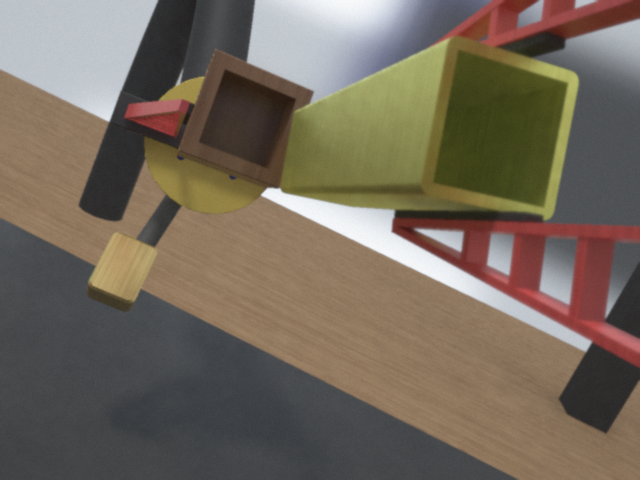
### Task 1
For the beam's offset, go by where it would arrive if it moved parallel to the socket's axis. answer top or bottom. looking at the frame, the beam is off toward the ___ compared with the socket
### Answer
bottom

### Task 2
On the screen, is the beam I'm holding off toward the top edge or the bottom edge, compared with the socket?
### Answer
bottom

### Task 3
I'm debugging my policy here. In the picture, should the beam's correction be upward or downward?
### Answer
Upward

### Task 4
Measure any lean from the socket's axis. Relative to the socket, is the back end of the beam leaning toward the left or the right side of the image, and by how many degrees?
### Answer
Toward the right side, 3 degrees

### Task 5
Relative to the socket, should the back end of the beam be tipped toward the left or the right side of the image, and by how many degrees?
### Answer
Toward the left side, 3 degrees

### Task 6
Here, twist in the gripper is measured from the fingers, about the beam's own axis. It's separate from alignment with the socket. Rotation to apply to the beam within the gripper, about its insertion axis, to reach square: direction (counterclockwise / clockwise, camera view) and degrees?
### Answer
counterclockwise, 3°

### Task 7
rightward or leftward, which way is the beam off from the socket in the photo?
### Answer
rightward

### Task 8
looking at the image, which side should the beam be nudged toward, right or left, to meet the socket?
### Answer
left

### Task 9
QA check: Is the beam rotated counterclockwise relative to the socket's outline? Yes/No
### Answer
Yes

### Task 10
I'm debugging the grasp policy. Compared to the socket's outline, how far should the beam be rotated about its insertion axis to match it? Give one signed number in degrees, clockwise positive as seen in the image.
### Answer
9°

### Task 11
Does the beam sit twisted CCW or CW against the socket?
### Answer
It sits twisted 9° CCW.
